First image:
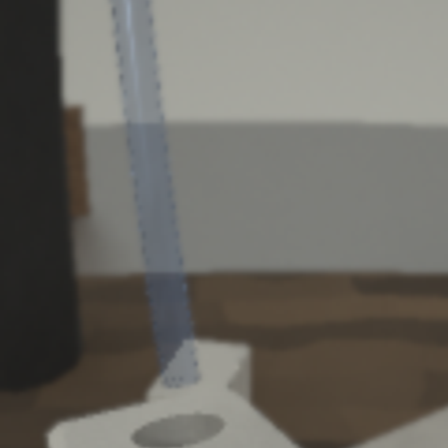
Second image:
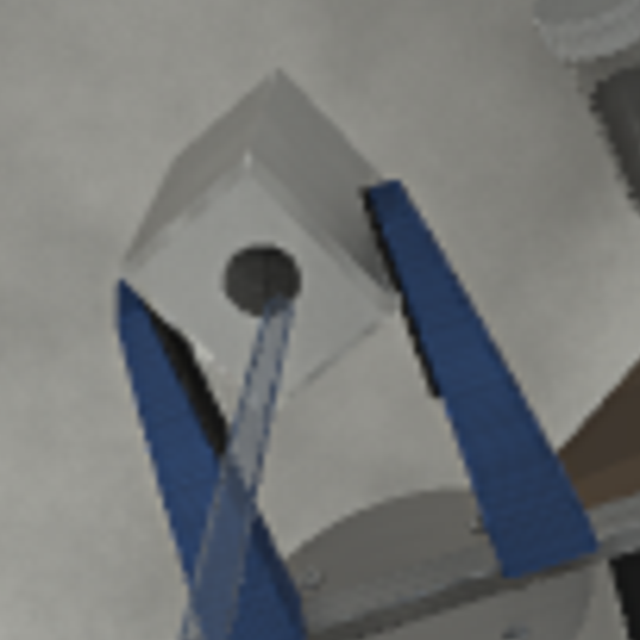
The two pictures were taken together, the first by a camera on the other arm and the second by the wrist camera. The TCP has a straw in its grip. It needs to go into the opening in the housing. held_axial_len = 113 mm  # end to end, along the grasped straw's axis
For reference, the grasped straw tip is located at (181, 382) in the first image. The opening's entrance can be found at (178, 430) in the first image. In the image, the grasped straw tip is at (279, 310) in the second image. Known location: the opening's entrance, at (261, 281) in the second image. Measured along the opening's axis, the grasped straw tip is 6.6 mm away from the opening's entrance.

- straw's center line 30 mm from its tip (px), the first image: (142, 104)
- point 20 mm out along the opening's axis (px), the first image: (150, 258)
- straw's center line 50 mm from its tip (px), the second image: (244, 459)
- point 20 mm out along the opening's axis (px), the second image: (251, 331)
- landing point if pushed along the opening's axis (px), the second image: (281, 294)
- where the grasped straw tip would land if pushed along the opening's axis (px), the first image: (190, 438)

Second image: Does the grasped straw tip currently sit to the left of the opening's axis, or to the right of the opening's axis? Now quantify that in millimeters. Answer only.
right, 3.1 mm

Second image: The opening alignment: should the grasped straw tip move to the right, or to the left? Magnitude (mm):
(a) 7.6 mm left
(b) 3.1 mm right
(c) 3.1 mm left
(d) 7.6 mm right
c

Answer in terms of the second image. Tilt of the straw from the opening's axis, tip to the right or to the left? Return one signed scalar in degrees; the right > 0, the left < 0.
+1

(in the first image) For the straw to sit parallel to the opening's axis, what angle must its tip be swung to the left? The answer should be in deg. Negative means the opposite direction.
0
